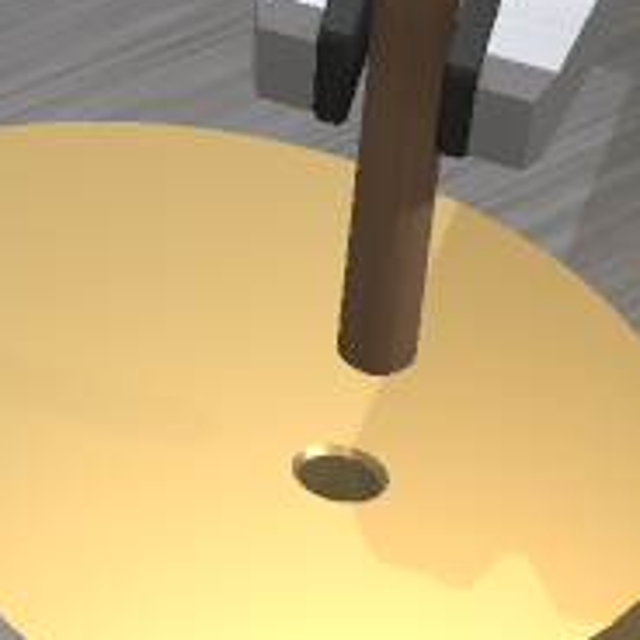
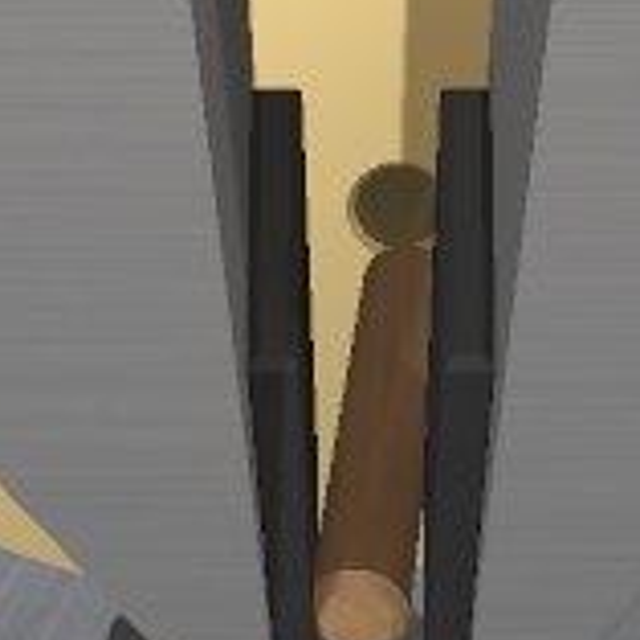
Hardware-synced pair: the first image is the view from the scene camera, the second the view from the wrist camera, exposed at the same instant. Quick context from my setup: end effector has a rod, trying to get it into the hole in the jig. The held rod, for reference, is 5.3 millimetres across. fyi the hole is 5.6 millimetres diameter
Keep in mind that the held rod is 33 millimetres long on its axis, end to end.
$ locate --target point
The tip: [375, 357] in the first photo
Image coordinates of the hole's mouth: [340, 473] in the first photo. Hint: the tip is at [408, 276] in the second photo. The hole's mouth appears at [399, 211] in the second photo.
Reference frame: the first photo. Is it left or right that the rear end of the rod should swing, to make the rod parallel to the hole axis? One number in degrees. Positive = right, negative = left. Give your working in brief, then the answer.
Tip at [375, 357]
20 mm back along its center line: [404, 107]
If it were straight, that would be at [425, 99]
The difference has a component of 19.2 px left
At about 15.94 px/mm, that's 19.2 / 15.94 = 1.2 mm
Its rear end leans asin(1.2 / 20) = 3° that way, so its tip points right
=> +3

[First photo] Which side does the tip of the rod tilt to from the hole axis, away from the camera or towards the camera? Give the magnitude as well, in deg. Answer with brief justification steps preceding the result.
Tip at [375, 357]
20 mm back along its center line: [404, 107]
If it were straight, that would be at [425, 99]
The difference has a component of 10.3 px towards the camera
At about 7.83 px/mm, that's 10.3 / 7.83 = 1.3 mm
Its rear end leans asin(1.3 / 20) = 4° that way, so its tip points away from the camera
=> 4° away

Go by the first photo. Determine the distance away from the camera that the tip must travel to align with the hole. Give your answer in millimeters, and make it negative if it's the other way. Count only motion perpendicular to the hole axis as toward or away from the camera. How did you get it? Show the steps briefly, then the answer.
The first photo: tip at [375, 357], hole at [340, 473]
The second photo: tip at [408, 276], hole at [399, 211]
Let g be the gap along the axis, d the offset away from the first photo's camera, and s the offset to the right in the first photo
s ≈ 0.9 mm
In the first photo it looks 7.9 mm out along the axis: 0.82 g + 0.58 d = 7.9
In the second photo it looks 3.8 mm out along the axis: 0.44 g - 0.89 d - 0.14 s = 3.8
Solving: g = 9.4 mm, d = 0.3 mm
=> -0.3
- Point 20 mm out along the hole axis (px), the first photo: [387, 224]
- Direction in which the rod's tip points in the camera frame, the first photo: [-0.02, 0.84, 0.54]
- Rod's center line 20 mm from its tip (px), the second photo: [378, 471]
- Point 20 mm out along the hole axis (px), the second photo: [388, 368]
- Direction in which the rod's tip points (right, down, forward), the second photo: [0.09, -0.63, 0.77]
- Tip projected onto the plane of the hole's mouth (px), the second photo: [412, 206]
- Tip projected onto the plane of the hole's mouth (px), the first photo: [353, 473]

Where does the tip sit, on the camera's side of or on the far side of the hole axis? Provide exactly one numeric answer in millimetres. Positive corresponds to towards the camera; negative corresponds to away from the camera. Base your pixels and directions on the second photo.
+0.4

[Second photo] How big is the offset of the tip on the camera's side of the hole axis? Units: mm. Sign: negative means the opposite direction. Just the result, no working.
+0.4

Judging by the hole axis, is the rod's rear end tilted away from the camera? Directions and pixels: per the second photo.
Yes

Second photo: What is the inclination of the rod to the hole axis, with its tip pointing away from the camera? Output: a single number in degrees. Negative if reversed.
-4
